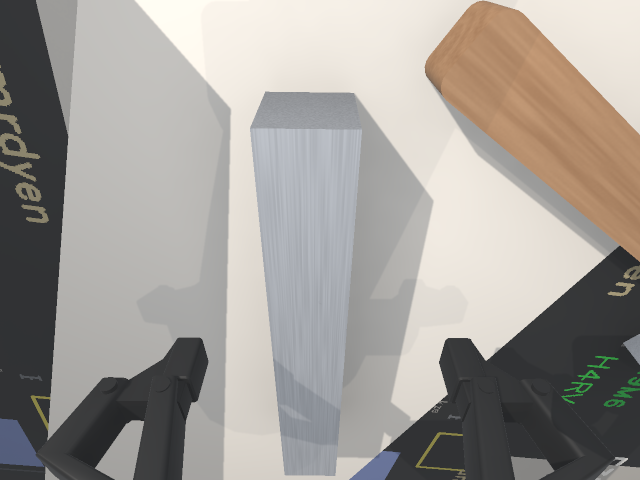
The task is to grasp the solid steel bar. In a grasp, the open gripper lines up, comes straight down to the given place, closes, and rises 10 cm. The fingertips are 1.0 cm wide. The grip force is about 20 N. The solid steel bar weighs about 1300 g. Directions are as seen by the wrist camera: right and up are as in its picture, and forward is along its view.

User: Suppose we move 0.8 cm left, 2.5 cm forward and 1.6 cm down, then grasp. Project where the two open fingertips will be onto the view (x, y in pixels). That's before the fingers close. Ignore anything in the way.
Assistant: (204, 371) and (400, 372)

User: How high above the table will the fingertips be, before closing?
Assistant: 3.4 cm

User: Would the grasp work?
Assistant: No.

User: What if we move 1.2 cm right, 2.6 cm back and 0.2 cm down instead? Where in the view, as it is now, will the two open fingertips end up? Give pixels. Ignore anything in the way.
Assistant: (222, 385) and (518, 386)

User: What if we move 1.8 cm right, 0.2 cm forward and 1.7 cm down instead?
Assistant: (260, 397) and (492, 398)

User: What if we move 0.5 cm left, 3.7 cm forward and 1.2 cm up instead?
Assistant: (219, 296) and (401, 297)

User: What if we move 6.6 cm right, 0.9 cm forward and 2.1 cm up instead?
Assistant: (402, 282) and (623, 282)
